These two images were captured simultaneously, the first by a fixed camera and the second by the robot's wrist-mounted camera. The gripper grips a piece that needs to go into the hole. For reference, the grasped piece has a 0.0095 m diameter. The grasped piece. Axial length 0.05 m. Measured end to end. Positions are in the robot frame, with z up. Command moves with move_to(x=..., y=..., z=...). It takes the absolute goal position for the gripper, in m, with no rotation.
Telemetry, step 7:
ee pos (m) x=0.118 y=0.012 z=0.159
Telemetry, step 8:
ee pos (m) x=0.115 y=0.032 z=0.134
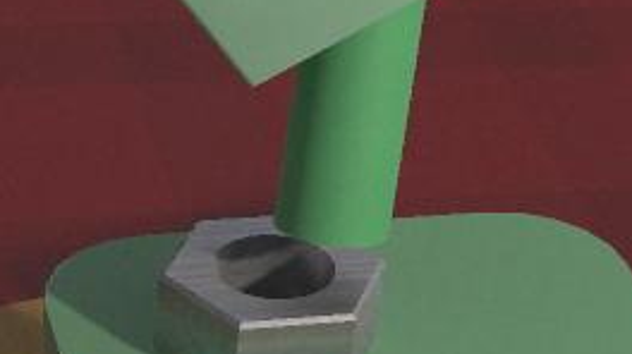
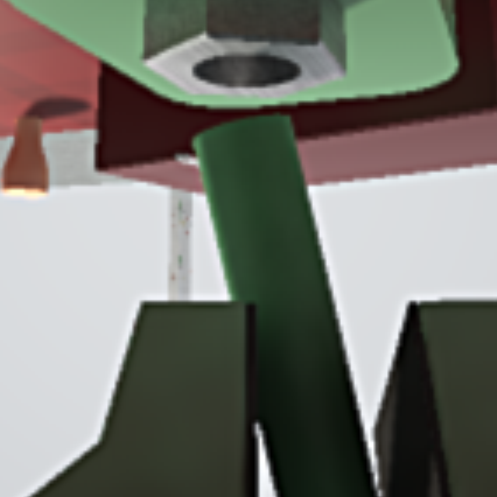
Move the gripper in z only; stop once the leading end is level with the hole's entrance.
move_to(x=0.115, y=0.032, z=0.130)

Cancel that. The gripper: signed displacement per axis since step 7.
x=-0.003 y=0.020 z=-0.025

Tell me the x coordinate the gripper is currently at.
0.115 m

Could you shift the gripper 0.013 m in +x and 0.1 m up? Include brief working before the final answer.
Now at x=0.115 y=0.032 z=0.134
Move by x=0.013 y=0.000 z=0.100
x: 0.115 + 0.013 = 0.128
y: 0.032 + 0.000 = 0.032
z: 0.134 + 0.100 = 0.234
=> move_to(x=0.128, y=0.032, z=0.234)
